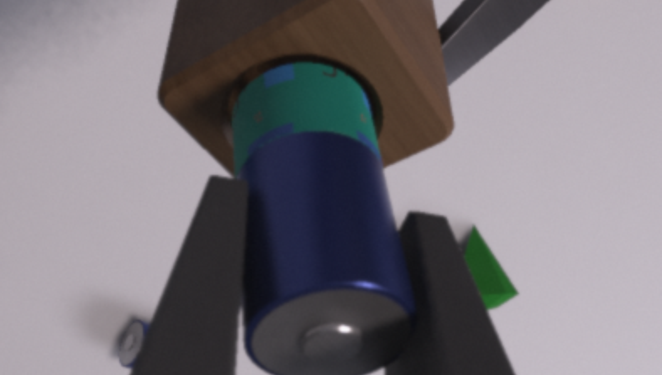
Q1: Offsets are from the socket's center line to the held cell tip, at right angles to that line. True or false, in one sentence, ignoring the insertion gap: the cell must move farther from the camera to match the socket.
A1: True, it must move farther from the camera.

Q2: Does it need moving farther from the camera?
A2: Yes.

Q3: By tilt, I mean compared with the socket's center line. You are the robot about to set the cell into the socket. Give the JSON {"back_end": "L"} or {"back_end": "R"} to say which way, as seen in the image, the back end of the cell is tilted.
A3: {"back_end": "R"}

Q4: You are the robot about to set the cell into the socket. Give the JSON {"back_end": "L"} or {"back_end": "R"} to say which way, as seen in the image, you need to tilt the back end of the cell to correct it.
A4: {"back_end": "L"}
